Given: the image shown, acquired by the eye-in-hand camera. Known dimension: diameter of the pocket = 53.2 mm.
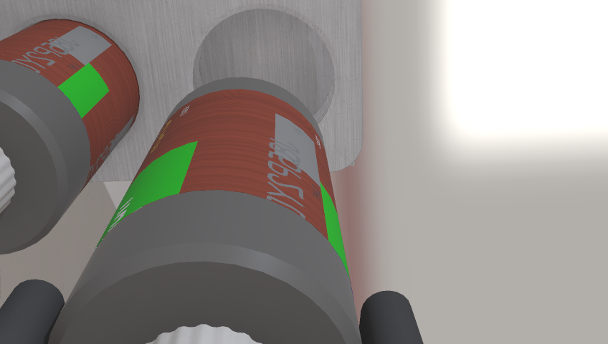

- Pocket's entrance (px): [263, 81]
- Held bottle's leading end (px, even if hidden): [242, 156]
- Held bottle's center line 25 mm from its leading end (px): [237, 188]
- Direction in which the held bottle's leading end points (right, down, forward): [-0.03, -0.38, 0.93]
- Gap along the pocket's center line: 44.9 mm
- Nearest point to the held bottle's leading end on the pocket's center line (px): [253, 121]
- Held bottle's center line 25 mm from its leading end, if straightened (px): [234, 190]
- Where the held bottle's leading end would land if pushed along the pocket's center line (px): [254, 111]
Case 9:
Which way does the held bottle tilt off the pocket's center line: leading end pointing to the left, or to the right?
Left
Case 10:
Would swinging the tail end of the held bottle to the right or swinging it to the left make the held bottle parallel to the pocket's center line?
Left
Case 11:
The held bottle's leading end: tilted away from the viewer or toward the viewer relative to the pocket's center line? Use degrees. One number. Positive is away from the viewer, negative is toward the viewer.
2
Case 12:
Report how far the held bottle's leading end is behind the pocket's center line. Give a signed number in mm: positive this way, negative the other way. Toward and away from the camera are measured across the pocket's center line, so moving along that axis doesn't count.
12.3
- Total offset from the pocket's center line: 12.4 mm
